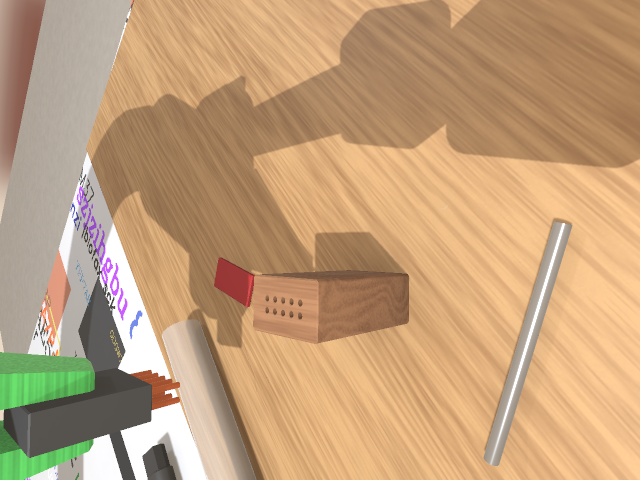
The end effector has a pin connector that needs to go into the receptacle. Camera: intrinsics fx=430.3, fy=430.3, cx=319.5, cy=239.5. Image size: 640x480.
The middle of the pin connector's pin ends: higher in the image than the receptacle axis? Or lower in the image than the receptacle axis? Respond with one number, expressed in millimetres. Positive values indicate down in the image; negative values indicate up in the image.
+14.5
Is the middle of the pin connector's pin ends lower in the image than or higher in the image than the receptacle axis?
lower
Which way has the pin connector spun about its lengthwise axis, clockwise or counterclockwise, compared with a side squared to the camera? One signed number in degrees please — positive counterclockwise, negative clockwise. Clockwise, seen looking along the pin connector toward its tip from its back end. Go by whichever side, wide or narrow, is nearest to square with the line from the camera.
-19
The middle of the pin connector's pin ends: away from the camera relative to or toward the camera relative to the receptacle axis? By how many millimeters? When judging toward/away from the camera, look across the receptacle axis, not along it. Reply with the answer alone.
away, 13.6 mm
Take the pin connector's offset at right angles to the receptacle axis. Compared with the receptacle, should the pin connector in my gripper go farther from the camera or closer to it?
It should go closer to the camera.
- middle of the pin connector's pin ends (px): (163, 385)
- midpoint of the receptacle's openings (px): (282, 306)
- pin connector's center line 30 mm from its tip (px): (18, 420)
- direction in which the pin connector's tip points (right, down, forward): [0.68, 0.02, 0.74]
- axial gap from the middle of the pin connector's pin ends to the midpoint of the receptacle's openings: 30.1 mm
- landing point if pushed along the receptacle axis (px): (260, 362)
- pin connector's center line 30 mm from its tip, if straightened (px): (17, 419)
